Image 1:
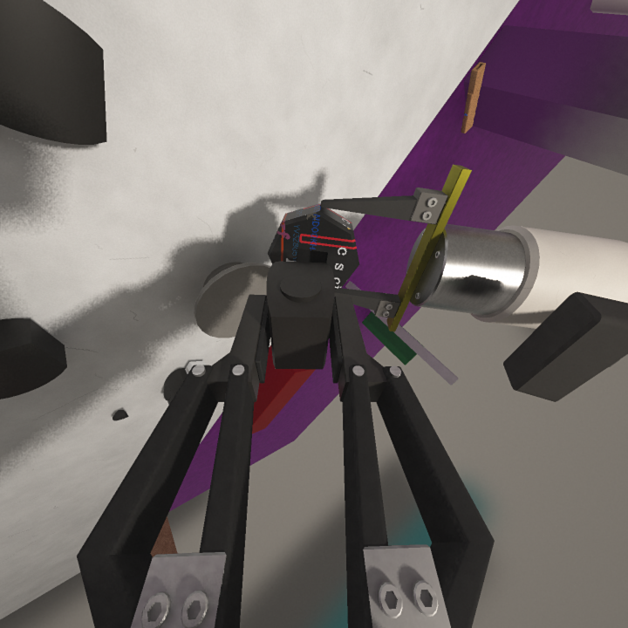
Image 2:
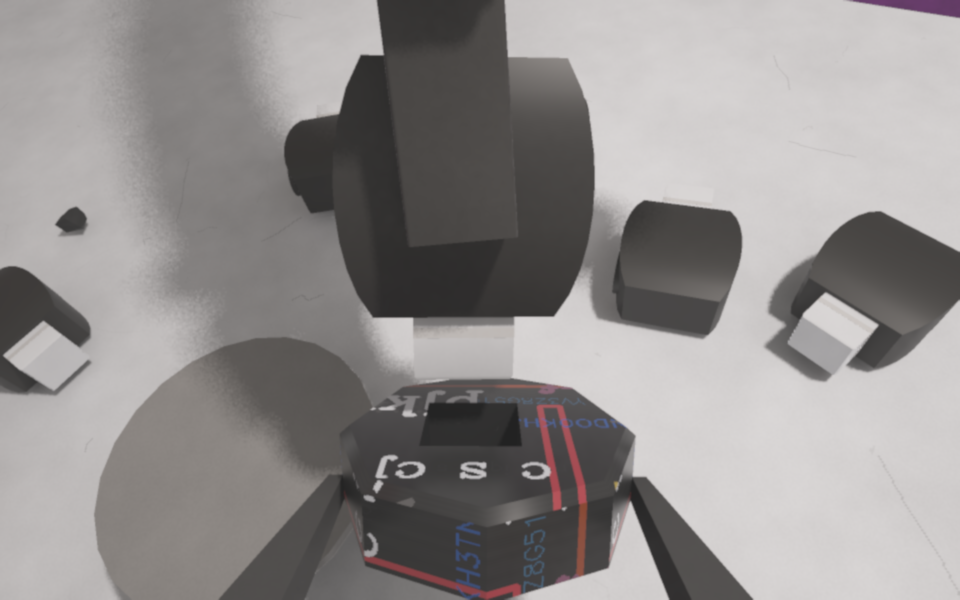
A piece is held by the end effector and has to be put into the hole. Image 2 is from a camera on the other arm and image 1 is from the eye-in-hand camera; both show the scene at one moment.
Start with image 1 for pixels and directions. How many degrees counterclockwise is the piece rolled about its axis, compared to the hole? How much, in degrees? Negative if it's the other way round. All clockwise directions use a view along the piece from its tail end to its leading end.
4

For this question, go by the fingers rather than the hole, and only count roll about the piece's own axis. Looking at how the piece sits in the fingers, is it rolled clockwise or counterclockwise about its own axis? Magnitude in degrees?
0 degrees

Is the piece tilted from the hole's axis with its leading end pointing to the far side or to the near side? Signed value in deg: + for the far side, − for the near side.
1

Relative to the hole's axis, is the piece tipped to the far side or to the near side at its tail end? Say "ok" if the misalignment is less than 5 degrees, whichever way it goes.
ok

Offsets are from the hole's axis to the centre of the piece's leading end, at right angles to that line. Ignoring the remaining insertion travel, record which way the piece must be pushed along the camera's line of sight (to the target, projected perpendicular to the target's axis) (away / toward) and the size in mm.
Toward, 2 mm

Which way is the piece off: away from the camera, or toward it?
away

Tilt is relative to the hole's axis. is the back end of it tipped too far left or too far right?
right
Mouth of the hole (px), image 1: (311, 264)
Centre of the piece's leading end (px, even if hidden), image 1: (301, 275)
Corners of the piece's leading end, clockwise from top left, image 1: (286, 261), (316, 262), (314, 287), (286, 287)
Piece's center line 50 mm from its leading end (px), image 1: (300, 326)
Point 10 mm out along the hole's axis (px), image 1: (310, 271)
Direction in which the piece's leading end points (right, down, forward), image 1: [-0.03, -0.65, 0.76]
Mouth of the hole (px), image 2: (471, 422)
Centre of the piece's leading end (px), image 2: (462, 359)
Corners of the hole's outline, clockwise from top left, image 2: (428, 402), (517, 402), (522, 446), (419, 445)
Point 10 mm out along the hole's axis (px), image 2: (471, 381)
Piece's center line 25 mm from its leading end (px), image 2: (463, 253)
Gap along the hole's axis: 13 mm
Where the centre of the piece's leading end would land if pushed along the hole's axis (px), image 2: (463, 411)
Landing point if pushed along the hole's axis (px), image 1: (302, 266)

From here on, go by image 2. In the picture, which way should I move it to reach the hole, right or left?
right

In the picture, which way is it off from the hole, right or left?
left
